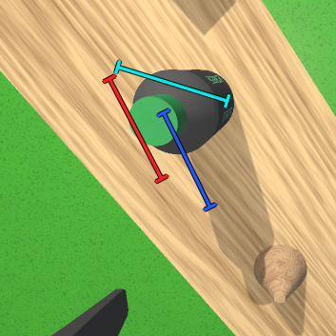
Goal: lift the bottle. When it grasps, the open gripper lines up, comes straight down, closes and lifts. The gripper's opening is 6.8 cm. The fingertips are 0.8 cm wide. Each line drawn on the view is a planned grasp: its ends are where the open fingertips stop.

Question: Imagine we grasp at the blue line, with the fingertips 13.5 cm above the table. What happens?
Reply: A finger hits the bottle on the way in.
